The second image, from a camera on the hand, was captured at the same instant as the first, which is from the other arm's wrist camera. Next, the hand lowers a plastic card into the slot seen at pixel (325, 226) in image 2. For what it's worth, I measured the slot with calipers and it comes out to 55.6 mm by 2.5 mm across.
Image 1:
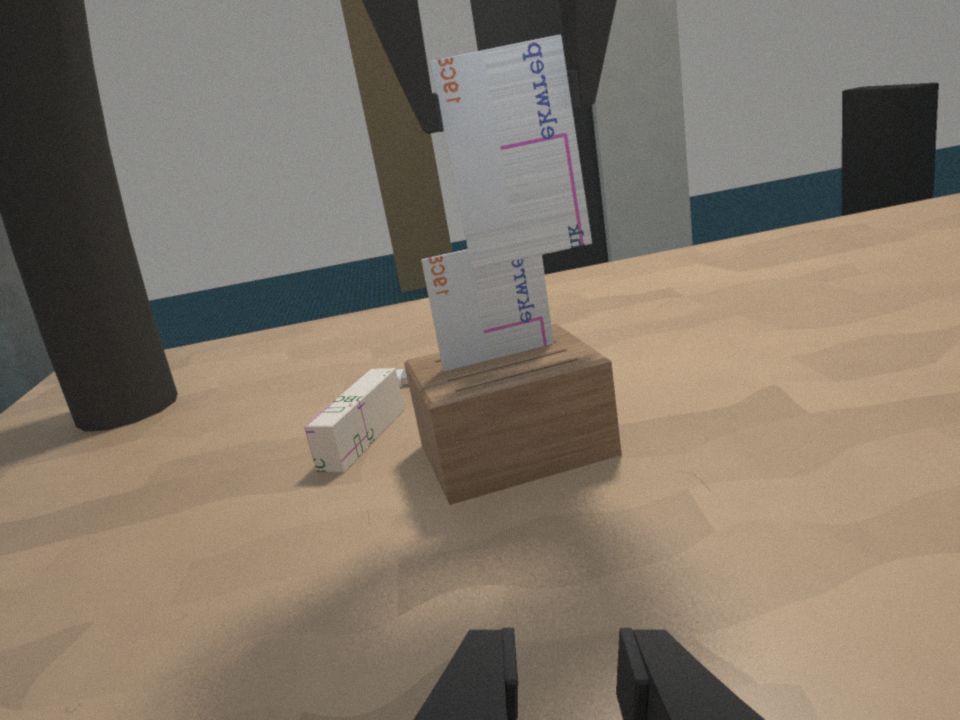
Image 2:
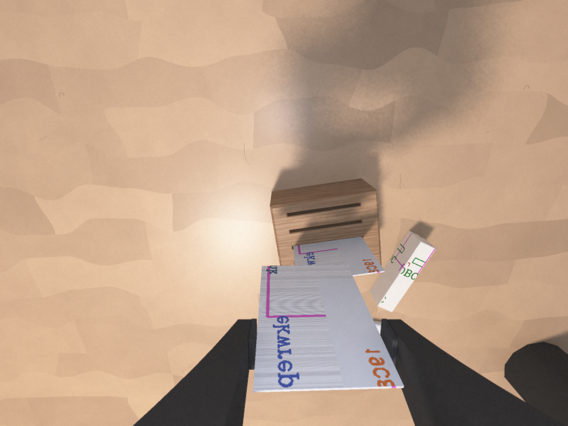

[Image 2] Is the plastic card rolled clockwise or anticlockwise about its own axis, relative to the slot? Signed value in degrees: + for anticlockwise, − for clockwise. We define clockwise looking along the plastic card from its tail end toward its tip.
-9
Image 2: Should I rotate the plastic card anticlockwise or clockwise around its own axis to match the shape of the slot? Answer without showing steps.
anticlockwise
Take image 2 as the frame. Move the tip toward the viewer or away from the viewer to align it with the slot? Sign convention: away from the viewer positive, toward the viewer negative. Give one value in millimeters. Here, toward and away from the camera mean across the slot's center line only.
-3.9
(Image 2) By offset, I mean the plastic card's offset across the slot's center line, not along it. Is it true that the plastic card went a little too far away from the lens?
Yes
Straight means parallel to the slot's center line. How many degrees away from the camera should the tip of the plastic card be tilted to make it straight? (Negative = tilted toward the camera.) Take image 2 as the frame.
2°
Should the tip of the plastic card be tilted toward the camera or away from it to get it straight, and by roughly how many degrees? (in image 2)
Away from the camera, 2°
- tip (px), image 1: (532, 256)
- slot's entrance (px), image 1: (508, 364)
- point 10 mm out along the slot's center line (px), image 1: (504, 343)
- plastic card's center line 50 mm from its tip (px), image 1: (511, 139)
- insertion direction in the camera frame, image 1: [0.16, 0.93, 0.34]
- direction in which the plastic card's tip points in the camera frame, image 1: [0.19, 0.93, 0.31]
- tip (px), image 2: (304, 265)
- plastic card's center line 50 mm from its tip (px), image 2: (315, 320)
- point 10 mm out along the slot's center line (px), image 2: (327, 231)
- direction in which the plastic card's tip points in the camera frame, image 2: [-0.03, -0.33, 0.94]
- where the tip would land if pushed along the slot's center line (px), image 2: (300, 238)
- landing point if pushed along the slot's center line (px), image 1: (545, 349)
